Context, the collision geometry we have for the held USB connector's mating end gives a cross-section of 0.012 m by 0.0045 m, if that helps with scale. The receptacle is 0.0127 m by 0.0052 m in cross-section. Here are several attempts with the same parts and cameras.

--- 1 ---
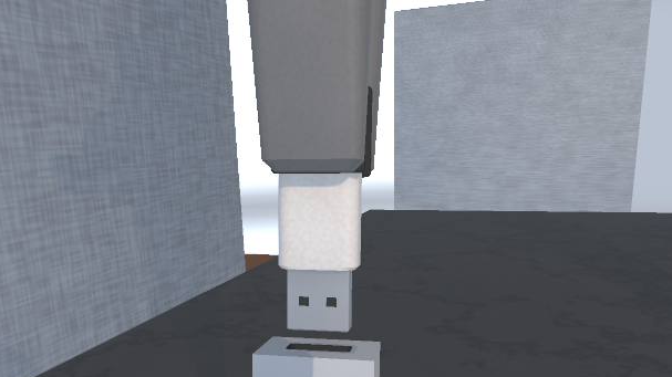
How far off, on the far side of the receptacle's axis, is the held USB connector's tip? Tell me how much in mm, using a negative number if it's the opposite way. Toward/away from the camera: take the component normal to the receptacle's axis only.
0

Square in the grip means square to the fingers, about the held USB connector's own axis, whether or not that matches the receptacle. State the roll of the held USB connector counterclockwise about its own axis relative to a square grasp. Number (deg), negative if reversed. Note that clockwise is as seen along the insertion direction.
0

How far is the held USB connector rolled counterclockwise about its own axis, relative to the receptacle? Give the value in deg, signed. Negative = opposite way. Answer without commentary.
0
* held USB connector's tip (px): (319,328)
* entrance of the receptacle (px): (319,347)
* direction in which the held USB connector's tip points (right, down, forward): [-0.01, 0.99, 0.12]

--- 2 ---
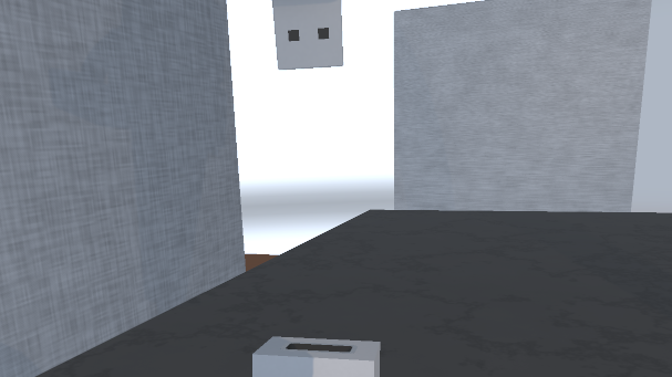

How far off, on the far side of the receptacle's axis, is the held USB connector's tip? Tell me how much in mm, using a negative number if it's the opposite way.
0

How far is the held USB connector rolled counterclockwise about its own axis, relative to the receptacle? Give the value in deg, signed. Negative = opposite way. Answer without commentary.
8
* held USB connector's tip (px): (311,67)
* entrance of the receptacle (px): (319,347)
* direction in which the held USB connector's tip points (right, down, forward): [0.06, 0.90, 0.44]
